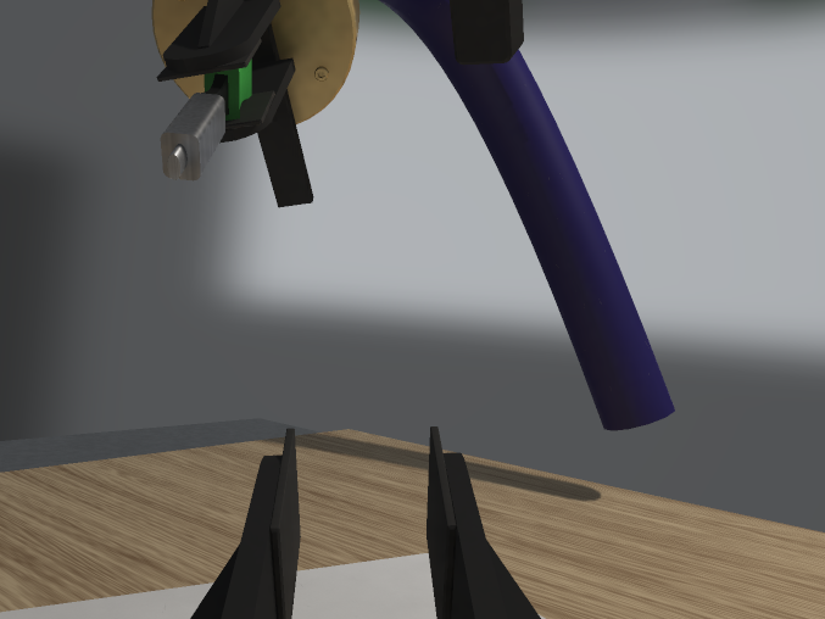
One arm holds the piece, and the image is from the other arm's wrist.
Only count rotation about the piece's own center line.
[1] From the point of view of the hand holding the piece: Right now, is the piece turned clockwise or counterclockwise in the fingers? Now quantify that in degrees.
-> Counterclockwise, 15.1°
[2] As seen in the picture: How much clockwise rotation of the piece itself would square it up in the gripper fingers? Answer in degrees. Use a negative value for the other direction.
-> -15.1
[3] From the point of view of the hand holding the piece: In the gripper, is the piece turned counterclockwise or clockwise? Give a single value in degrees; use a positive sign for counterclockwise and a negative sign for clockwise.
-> +15.1
